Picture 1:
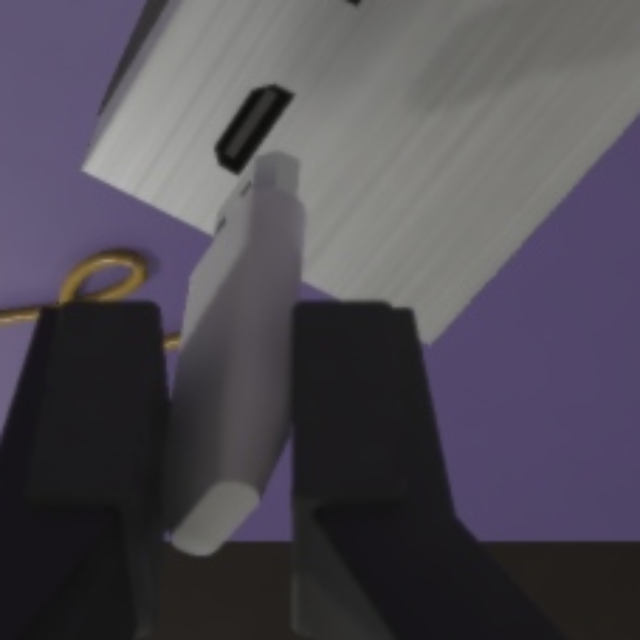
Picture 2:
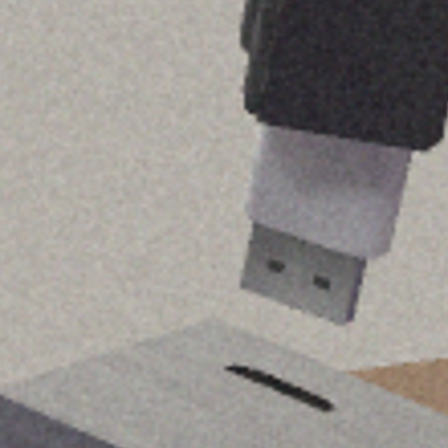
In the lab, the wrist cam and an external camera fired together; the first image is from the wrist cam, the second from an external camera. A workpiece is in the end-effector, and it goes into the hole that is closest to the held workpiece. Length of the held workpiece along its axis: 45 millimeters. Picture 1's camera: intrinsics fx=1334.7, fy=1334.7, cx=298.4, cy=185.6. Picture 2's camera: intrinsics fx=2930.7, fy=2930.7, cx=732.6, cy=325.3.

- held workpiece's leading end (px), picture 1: [253, 191]
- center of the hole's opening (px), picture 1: [249, 127]
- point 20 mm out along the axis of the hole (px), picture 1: [228, 228]
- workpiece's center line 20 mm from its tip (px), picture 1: [239, 316]
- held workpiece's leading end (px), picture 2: [299, 303]
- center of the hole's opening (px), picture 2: [282, 387]
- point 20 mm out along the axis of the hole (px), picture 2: [328, 234]
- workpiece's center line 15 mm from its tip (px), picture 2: [325, 186]
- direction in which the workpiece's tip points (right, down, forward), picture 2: [-0.25, 0.92, 0.30]
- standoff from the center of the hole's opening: 11.3 mm
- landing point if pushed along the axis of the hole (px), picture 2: [273, 389]
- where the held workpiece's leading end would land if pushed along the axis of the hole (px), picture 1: [264, 136]
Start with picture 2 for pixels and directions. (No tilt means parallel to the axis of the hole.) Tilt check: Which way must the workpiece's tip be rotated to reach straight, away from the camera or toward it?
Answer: The tip must be rotated 2.6° toward the camera.
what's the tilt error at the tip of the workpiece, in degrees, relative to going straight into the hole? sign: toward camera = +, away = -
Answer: -2.6°
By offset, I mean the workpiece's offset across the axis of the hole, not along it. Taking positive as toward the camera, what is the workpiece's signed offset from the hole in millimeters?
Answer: +1.9 mm
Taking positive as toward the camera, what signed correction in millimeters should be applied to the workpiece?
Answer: -1.9 mm
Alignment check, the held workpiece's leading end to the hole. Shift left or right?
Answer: right
